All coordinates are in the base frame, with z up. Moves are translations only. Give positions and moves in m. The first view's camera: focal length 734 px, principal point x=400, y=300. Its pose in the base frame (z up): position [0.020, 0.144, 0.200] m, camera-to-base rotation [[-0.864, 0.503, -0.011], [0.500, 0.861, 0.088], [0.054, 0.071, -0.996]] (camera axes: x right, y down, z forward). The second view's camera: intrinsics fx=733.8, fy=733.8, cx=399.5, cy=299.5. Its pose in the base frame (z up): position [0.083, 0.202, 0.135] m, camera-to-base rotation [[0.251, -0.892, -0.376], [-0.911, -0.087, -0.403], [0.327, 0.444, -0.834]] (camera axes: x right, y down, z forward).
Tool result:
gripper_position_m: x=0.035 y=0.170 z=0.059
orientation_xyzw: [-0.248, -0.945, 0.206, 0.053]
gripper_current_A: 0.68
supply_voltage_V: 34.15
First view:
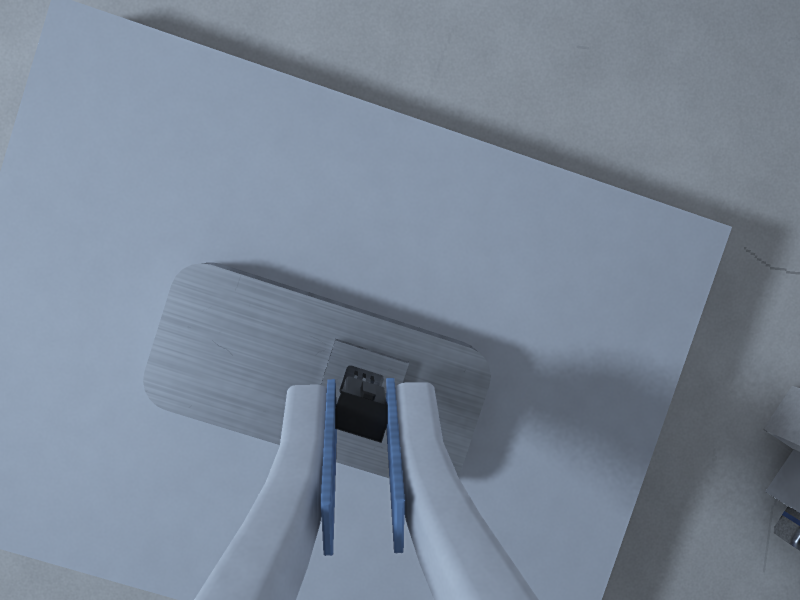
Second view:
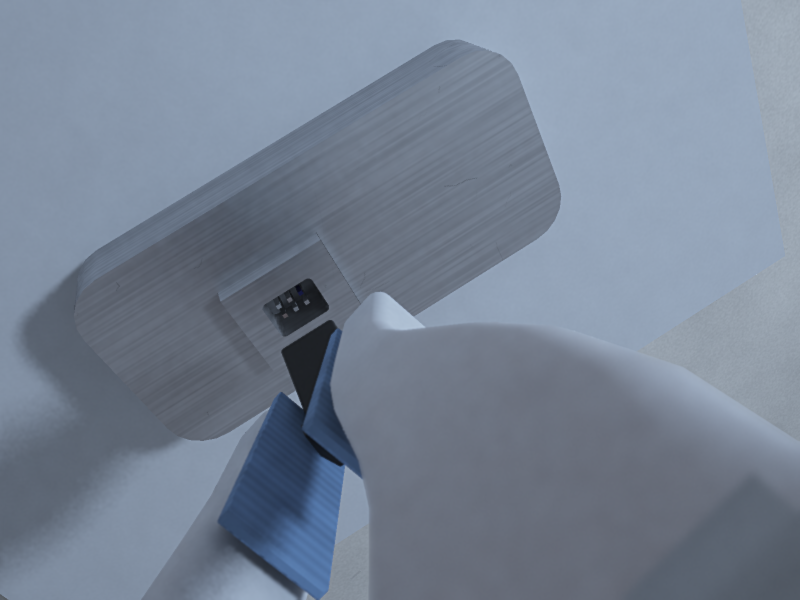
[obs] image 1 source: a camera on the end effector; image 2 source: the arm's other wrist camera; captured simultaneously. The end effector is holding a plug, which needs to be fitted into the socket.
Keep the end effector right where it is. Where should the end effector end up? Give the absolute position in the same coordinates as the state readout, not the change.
x=0.035 y=0.170 z=0.059
